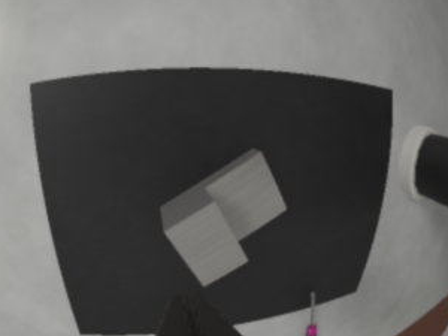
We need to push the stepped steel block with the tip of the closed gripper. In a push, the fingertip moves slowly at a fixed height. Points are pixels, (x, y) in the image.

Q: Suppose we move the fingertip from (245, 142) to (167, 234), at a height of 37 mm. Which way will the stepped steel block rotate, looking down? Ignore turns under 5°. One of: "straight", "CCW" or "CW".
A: CCW
